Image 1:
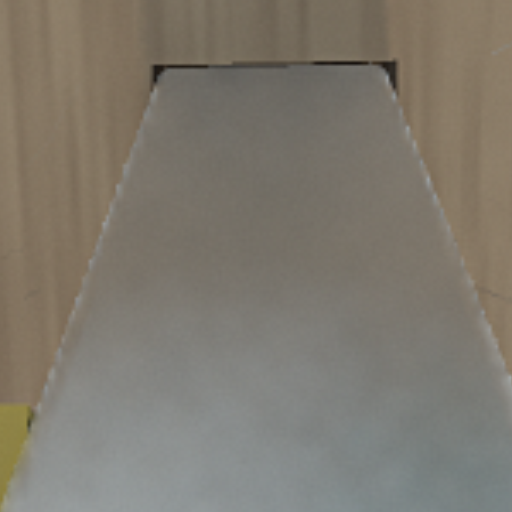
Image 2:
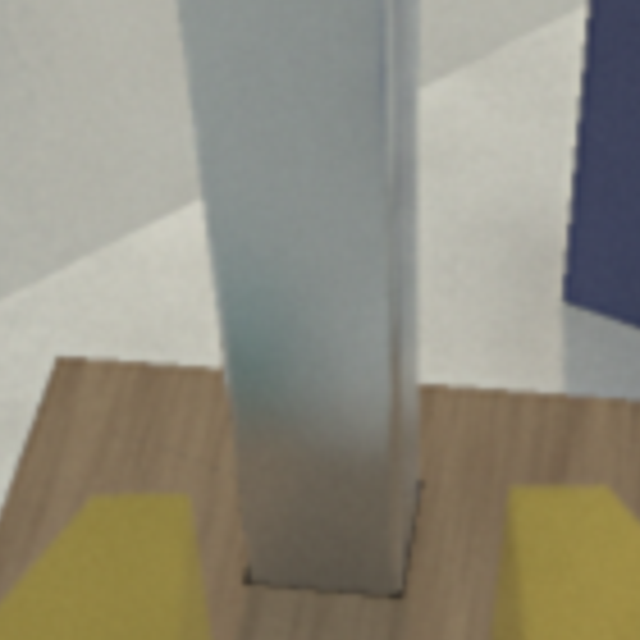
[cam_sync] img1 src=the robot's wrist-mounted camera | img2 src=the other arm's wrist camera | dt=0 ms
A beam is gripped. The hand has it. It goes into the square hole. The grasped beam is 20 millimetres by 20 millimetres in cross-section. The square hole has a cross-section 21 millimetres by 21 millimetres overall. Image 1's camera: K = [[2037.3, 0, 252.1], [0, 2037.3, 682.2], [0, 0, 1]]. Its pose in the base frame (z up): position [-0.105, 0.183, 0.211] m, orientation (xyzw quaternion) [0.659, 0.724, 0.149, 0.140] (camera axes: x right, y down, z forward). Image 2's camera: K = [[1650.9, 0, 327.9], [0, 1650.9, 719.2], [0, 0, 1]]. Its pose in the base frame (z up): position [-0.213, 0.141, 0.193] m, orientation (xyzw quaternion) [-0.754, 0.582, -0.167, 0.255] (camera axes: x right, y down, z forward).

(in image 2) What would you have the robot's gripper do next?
It's lined up and straight, so slide it straight in.
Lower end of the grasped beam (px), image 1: [274, 184]
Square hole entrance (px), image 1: [276, 187]
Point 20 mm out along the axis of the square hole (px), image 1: [277, 232]
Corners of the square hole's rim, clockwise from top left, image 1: [151, 65], [397, 60], [395, 303], [161, 308]
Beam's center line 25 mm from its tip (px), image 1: [275, 243]
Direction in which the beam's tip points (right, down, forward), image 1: [0.01, -0.41, 0.91]
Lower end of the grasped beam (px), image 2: [335, 531]
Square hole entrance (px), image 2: [334, 530]
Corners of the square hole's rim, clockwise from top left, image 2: [270, 466], [423, 479], [403, 599], [241, 583]
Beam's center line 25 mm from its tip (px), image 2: [327, 390]
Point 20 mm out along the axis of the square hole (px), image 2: [327, 420]
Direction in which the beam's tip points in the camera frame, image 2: [0.04, 0.58, 0.81]
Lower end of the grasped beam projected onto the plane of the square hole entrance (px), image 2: [335, 532]
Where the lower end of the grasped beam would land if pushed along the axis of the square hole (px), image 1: [274, 184]
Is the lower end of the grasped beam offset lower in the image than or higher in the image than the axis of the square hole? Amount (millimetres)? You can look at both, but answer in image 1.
0 mm
